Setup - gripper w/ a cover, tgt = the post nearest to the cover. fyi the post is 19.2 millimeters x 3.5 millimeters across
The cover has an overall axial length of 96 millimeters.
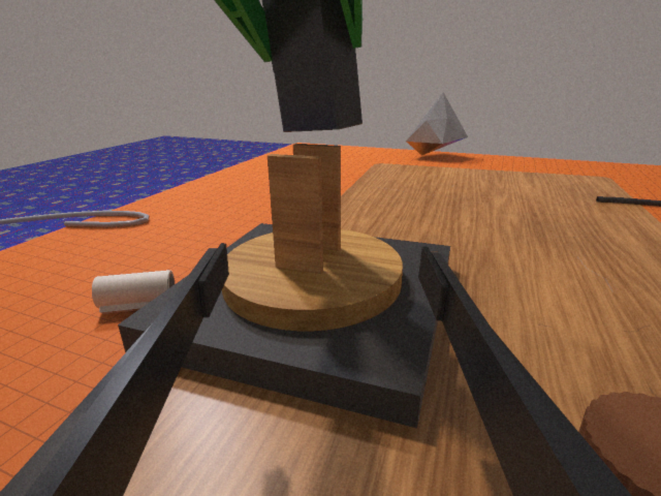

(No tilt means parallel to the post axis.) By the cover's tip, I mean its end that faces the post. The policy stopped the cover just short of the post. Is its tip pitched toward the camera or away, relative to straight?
Its tip is pitched toward the camera.

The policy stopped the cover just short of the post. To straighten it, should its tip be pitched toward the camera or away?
Its tip should be pitched away from the camera.

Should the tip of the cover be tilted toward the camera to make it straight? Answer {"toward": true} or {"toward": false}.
{"toward": false}

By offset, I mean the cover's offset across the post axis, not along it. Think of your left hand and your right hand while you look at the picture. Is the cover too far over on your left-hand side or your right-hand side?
It's too far over on the right-hand side.

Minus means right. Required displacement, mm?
2.3 mm

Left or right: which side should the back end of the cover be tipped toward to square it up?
Right
